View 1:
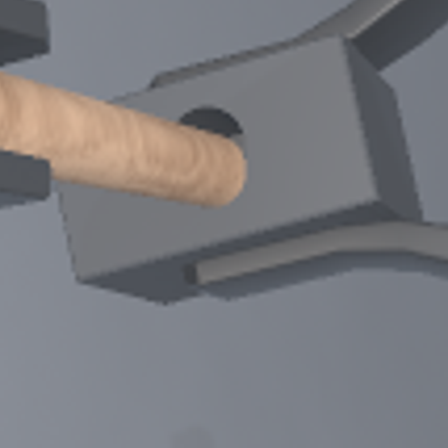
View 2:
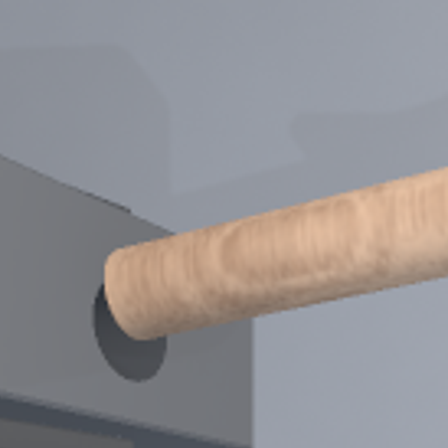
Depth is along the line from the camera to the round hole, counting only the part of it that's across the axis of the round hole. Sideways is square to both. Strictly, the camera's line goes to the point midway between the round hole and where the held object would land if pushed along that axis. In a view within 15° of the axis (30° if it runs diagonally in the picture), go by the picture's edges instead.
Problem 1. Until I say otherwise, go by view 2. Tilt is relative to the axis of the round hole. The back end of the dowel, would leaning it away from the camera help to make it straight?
No
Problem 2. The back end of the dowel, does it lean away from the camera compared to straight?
Yes
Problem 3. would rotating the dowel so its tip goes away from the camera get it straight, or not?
yes
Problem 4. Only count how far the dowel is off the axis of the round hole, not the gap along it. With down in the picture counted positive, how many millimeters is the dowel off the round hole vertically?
-2.7 mm
